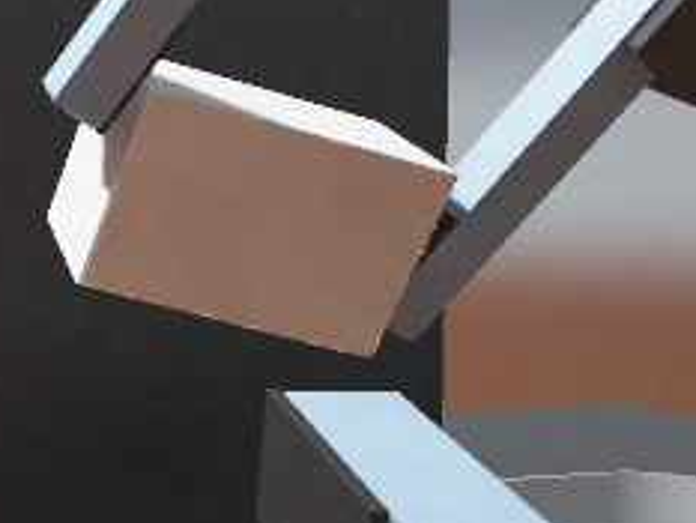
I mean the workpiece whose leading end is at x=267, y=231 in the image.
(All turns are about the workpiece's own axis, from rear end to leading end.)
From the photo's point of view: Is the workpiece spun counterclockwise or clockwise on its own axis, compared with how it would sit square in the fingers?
counterclockwise
